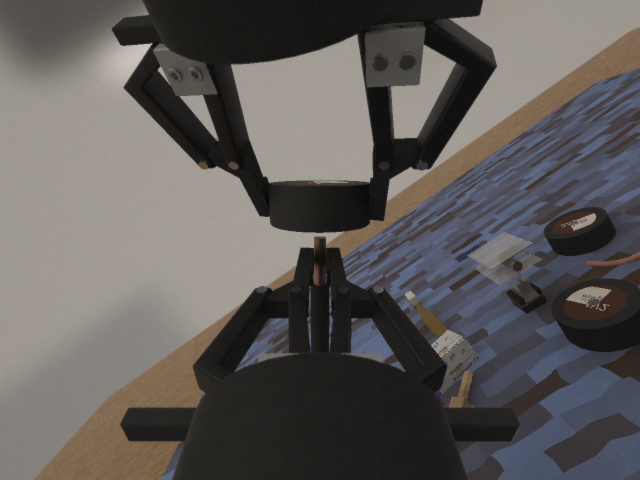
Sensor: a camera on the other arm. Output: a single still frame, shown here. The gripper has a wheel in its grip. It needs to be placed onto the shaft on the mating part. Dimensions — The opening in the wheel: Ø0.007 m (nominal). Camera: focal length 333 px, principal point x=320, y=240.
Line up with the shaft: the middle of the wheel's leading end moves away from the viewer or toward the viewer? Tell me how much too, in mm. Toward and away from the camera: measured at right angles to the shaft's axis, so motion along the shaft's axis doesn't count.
Can't tell exactly from this view: probably between 8 mm toward and 3 mm away. A closer look or another angle would help.

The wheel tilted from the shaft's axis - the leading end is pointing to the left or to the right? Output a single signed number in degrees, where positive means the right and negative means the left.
+0.2

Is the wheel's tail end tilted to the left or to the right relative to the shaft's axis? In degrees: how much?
Left, 0.2°
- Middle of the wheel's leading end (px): x=319, y=223
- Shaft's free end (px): x=320, y=237
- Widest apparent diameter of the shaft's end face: 12 px
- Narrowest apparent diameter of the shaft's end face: 3 px
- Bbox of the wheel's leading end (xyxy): [270, 215, 369, 233]
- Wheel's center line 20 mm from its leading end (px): x=319, y=185
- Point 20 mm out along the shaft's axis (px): x=320, y=200
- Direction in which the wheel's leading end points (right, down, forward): [0.00, 0.97, 0.22]
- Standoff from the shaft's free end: 8 mm
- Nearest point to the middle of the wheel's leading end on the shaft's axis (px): x=320, y=223
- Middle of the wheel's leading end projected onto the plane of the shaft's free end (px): x=319, y=237
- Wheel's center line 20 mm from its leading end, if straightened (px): x=319, y=185
